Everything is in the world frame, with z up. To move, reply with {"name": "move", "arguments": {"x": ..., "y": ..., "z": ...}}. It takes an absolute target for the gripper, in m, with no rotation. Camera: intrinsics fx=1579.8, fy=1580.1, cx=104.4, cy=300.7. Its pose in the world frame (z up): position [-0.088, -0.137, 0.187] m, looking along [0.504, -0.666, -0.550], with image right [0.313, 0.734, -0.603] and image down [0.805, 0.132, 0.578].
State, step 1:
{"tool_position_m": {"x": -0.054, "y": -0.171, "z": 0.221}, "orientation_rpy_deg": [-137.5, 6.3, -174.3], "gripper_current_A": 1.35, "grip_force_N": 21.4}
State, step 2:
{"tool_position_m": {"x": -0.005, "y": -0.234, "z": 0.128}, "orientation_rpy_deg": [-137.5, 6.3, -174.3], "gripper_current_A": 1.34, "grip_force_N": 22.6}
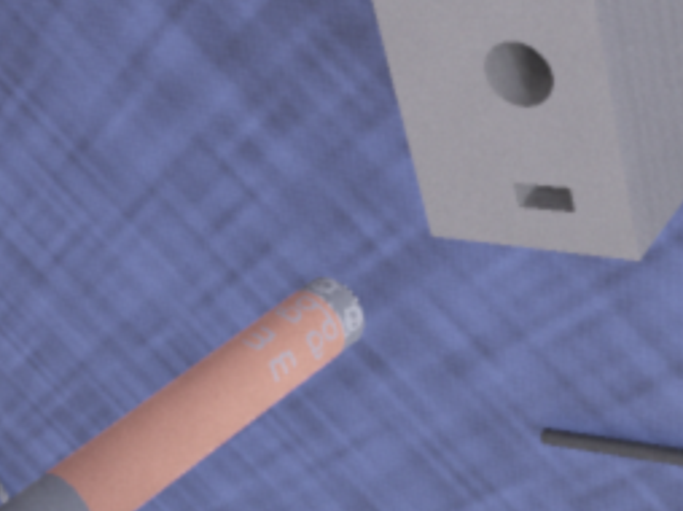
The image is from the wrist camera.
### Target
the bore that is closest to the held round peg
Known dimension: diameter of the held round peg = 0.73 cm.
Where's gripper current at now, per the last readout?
1.34 A

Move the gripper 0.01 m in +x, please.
{"name": "move", "arguments": {"x": 0.005, "y": -0.234, "z": 0.128}}

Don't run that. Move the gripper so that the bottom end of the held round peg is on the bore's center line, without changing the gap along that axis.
{"name": "move", "arguments": {"x": -0.007, "y": -0.235, "z": 0.128}}
